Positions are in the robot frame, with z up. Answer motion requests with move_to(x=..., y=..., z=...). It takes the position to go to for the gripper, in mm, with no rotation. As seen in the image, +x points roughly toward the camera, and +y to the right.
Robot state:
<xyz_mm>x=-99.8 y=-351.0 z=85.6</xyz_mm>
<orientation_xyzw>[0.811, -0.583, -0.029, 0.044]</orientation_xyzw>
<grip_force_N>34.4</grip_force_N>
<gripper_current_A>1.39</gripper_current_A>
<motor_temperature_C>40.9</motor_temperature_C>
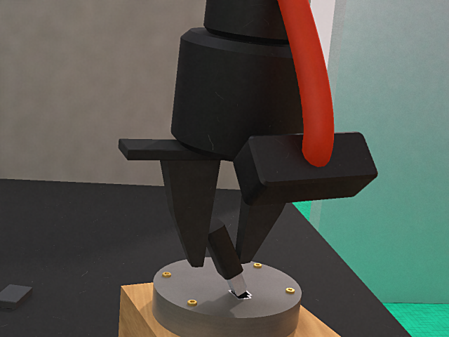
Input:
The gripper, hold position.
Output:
move_to(x=-99.8, y=-351.0, z=85.6)

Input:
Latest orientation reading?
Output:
[0.811, -0.583, -0.029, 0.044]
